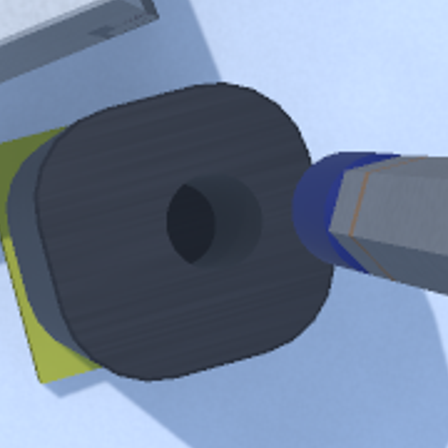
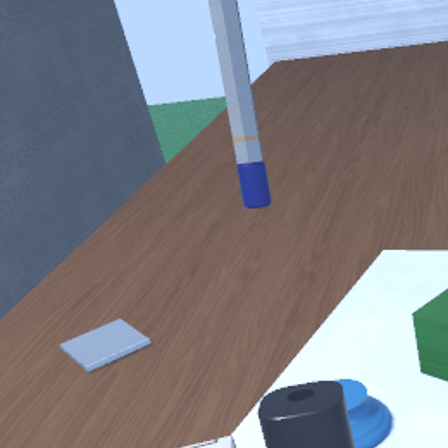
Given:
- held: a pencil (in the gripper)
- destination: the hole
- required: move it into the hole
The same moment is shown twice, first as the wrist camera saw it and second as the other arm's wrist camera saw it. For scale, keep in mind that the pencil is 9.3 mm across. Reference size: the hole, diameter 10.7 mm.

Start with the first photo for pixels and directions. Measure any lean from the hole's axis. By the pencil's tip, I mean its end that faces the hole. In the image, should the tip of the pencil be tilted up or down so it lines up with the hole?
down

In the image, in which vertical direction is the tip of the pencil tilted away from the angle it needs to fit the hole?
Up

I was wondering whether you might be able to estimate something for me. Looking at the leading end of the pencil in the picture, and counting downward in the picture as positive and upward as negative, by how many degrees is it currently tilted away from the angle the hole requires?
-3°

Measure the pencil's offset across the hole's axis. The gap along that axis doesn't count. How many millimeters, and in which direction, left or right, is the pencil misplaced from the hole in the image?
1 mm, right

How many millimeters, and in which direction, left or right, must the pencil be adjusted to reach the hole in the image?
1 mm, left
